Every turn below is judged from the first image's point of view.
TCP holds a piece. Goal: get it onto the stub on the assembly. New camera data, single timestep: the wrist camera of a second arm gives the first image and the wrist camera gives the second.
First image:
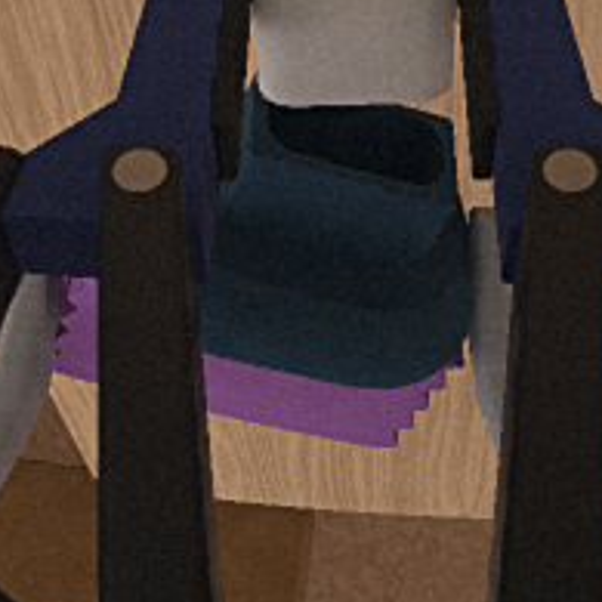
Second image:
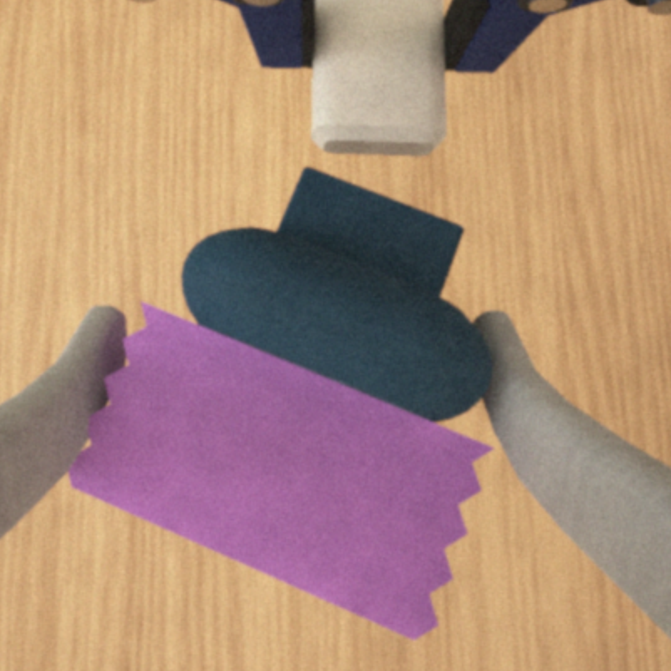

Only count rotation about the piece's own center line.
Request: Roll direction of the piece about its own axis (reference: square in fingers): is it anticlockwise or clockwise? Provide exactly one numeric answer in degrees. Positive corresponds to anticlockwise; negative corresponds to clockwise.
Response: 0

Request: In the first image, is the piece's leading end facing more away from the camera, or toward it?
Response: Toward
